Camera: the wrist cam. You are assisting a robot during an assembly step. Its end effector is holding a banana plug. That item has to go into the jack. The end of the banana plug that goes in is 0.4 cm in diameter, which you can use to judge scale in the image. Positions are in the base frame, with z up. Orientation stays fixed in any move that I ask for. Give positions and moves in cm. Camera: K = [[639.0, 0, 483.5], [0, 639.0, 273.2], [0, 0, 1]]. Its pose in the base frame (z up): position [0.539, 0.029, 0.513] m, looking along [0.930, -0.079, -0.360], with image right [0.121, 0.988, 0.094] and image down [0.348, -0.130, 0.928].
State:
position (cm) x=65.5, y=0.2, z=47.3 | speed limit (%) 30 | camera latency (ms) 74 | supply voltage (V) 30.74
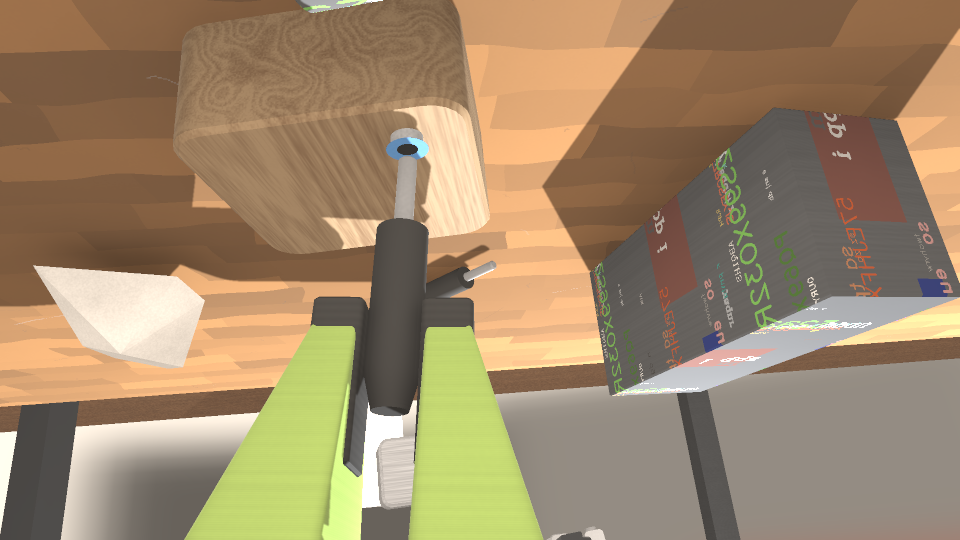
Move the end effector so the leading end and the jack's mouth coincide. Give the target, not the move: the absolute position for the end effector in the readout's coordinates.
x=65.5, y=0.2, z=47.0
